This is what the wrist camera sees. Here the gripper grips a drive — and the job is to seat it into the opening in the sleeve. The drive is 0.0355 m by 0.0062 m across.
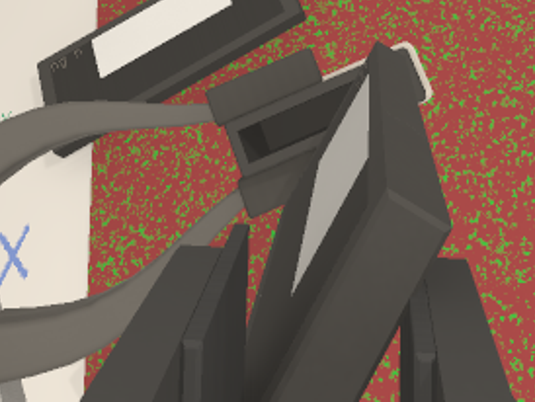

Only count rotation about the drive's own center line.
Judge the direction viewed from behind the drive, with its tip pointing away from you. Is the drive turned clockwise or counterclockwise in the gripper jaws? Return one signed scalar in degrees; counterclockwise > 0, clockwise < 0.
-28.4

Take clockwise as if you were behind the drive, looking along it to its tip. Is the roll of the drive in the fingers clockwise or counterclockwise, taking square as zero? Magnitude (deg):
28.4° clockwise

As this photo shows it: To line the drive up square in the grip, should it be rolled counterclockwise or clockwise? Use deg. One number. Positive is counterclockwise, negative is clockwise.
28.4
